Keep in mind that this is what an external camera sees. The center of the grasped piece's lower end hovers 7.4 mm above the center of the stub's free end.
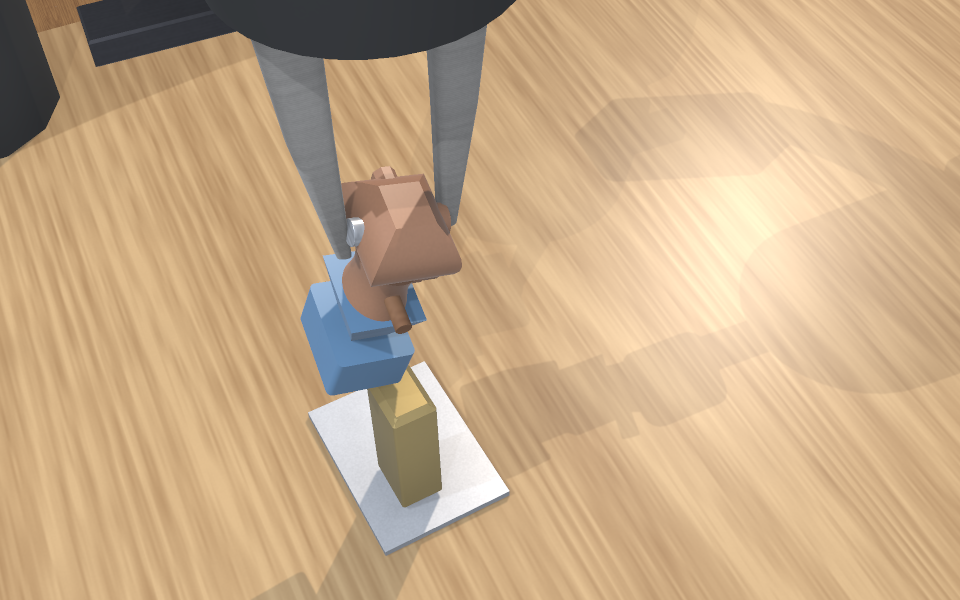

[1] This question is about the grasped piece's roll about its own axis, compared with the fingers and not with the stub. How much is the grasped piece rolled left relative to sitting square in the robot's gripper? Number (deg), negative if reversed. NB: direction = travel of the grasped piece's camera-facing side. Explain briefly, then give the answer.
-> Across its bottom, its midline runs from (312, 355) to (386, 342)
Square in the fingers, that would run from (313, 356) to (386, 341)
So it's rolled about 1° left
Answer: 1
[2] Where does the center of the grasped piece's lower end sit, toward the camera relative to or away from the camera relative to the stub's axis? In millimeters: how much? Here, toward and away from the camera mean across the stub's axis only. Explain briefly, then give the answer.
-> Bottom at (350, 348), stub at (400, 391)
Gap along the axis ≈ 7.4 mm
Pushed straight on, it lands at (353, 364)
Its miss has a component of 33.6 px away from the camera
Scale that way ≈ 2.83 px/mm
Offset = 33.6 / 2.83 = 11.9 mm
Answer: Away, 11.9 mm
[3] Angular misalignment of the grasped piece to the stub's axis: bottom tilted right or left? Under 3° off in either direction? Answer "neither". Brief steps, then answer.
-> Bottom at (350, 348)
50 mm back along its center line: (392, 244)
If it were straight, that would be at (330, 226)
The difference has a component of 58.1 px right
At about 4.03 px/mm, that's 58.1 / 4.03 = 14.4 mm
Its top leans asin(14.4 / 50) = 17° that way, so its bottom points left
Answer: Left
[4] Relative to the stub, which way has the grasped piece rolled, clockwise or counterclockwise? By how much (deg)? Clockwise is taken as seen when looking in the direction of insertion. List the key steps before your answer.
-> Across its bottom, its midline runs from (312, 355) to (386, 342)
Matched to the stub, that would run from (314, 359) to (385, 338)
So it's rolled about 6° clockwise
Answer: Clockwise, 6°
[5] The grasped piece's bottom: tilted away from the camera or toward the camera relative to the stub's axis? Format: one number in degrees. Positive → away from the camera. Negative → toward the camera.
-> 8
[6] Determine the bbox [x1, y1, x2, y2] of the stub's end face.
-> [369, 363, 432, 421]
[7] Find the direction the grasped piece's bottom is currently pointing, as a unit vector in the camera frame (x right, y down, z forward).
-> [-0.29, 0.55, 0.78]
